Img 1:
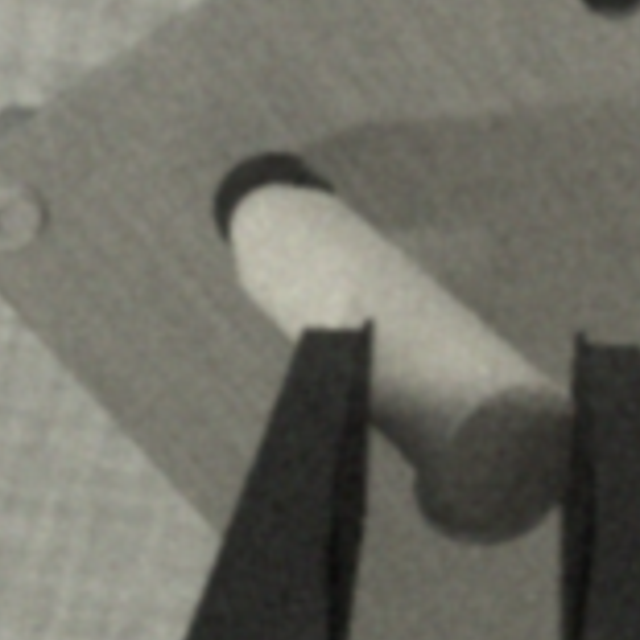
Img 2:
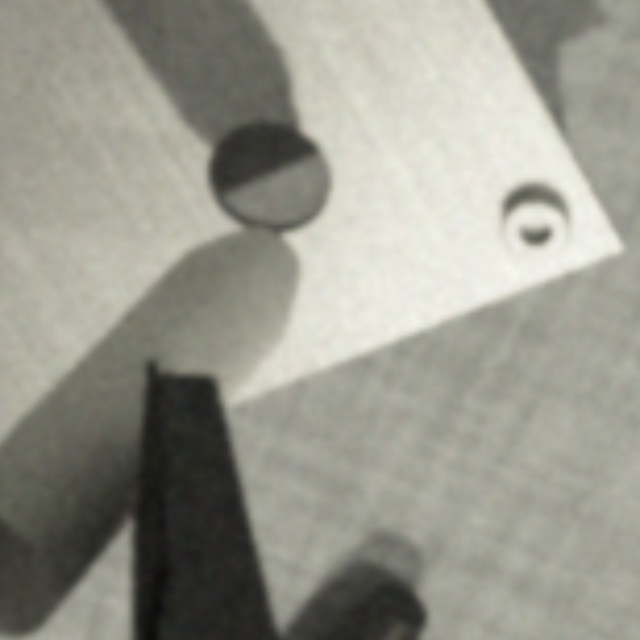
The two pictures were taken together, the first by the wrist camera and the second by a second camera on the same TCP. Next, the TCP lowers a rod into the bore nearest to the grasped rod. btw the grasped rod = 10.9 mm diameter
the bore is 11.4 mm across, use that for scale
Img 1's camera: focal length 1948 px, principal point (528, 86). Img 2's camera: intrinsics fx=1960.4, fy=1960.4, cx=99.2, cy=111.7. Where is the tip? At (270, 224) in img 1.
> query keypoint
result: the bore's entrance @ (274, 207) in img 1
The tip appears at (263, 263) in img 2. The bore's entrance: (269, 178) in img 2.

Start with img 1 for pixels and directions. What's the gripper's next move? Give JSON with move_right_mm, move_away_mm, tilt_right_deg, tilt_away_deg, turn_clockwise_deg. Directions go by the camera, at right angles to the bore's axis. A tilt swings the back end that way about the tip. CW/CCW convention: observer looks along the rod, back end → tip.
{"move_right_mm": 0.6, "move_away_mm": 3.2, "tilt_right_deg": -17, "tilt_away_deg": 0, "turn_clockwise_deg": 0}
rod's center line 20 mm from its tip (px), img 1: (364, 314)
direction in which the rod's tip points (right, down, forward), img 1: [-0.48, -0.29, 0.83]
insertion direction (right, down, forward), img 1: [-0.20, -0.37, 0.91]
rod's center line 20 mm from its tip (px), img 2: (154, 383)
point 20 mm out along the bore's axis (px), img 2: (234, 289)
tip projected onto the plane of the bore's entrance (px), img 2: (278, 210)
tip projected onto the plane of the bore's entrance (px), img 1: (261, 177)
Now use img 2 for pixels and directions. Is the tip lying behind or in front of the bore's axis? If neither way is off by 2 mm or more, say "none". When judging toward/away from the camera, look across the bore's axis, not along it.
behind
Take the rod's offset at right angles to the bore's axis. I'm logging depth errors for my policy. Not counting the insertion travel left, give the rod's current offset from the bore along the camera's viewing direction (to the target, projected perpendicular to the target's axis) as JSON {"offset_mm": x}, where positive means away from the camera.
{"offset_mm": 2.8}
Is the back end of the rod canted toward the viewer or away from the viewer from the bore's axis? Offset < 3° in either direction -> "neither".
away
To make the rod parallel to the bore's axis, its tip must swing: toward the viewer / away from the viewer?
away
